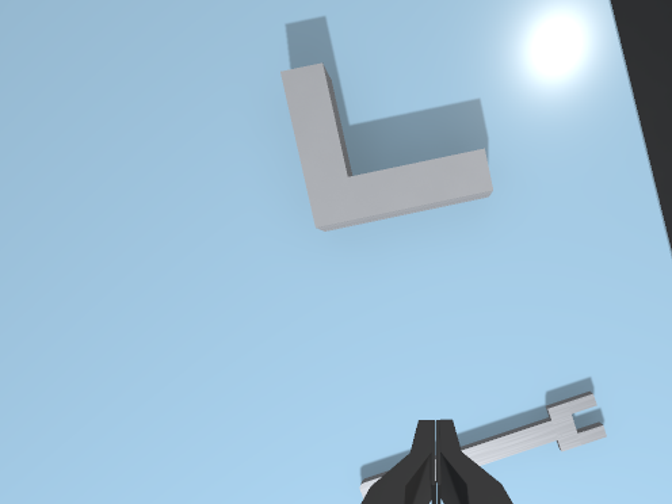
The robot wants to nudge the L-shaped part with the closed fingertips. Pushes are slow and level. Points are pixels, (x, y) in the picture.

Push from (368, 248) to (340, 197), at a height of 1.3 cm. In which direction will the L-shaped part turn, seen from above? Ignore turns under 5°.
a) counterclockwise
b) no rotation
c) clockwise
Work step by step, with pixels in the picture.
In the picture, it goes mostly up.
The center of mass is at (370, 168).
The push's line passes left of the center of mass.
Pushing up, left of the center of mass, turns it clockwise.
Answer: c
